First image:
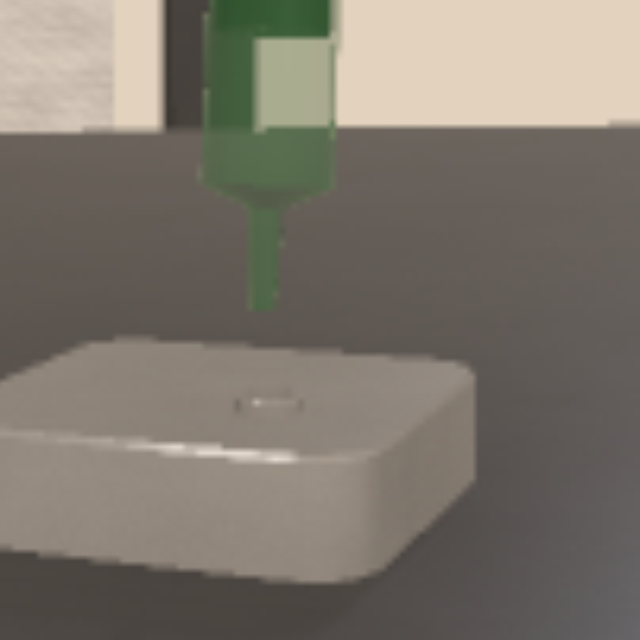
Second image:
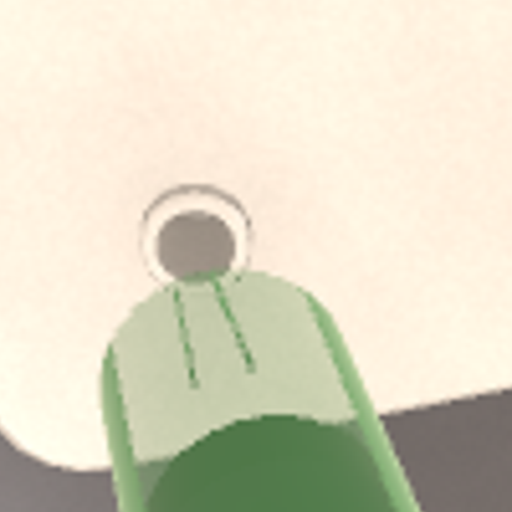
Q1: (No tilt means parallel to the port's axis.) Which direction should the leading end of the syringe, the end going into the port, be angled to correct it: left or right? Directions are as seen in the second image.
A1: right
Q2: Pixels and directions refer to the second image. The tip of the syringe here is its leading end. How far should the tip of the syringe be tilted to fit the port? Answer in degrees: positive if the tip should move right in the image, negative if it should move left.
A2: +7.8°
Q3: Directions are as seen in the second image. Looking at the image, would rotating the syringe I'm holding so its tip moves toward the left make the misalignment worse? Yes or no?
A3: Yes
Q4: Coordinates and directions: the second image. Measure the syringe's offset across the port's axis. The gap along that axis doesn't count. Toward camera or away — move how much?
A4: 1 mm away from the camera.
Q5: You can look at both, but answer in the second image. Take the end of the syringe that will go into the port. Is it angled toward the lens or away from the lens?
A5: Away from the lens
